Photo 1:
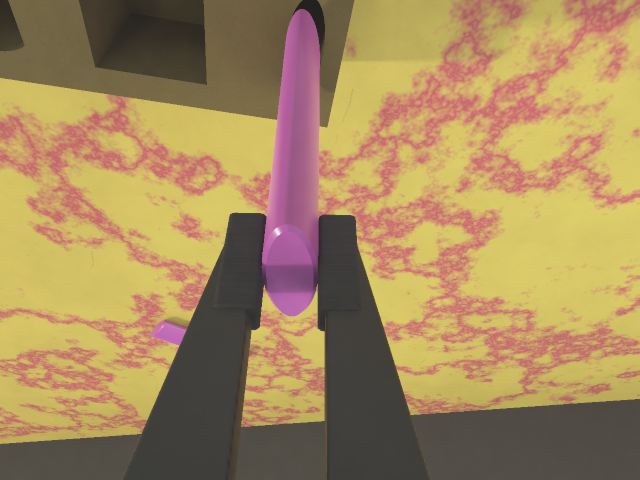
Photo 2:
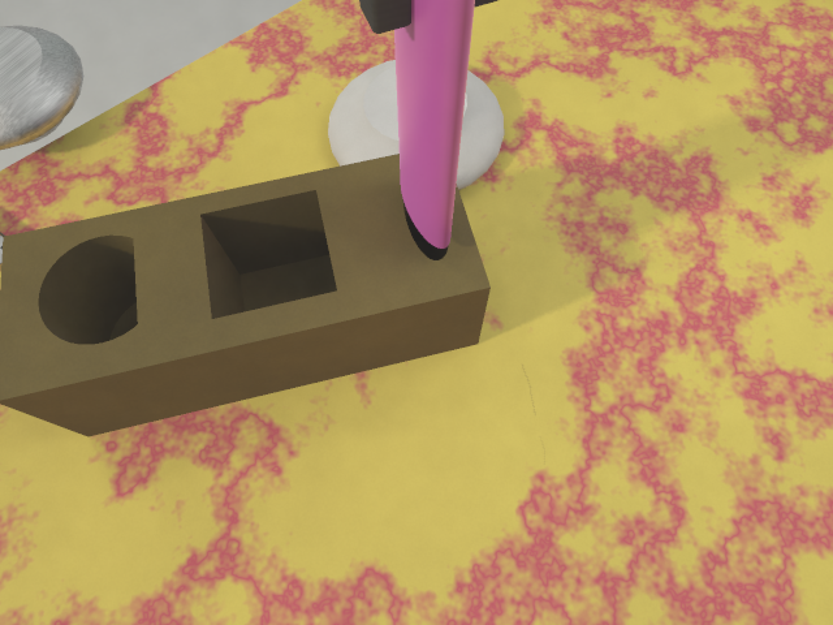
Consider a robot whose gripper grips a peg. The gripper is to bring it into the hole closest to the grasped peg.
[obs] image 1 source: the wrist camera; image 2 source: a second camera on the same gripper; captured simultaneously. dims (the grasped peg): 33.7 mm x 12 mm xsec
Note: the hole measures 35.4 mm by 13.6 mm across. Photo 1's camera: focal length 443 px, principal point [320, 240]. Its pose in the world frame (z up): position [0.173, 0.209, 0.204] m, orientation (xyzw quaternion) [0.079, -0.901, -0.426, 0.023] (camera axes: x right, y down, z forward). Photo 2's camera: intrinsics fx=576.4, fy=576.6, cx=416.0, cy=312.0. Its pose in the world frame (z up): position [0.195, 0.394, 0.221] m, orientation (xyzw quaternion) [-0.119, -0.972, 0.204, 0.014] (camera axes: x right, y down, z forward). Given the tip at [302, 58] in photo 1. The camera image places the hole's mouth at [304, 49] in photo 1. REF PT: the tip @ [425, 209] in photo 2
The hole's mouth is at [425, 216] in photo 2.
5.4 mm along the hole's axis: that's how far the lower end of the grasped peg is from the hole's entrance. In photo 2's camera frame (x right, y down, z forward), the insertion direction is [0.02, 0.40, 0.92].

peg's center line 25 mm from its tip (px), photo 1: [300, 99]
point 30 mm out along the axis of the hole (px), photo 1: [299, 97]
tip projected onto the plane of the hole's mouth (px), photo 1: [303, 50]
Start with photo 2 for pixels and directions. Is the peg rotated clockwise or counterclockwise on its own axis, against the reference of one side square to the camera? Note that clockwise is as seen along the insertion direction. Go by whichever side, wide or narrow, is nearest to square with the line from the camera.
counterclockwise
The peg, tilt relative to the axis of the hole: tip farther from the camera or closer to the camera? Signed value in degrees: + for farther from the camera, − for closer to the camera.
0
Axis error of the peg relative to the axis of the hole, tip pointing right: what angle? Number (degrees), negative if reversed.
-1
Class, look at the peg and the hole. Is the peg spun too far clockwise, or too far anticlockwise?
anticlockwise
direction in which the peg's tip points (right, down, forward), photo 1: [0.00, -0.77, 0.64]
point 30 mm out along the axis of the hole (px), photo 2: [425, 160]
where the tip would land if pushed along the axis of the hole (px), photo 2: [425, 217]
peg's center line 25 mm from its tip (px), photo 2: [426, 160]
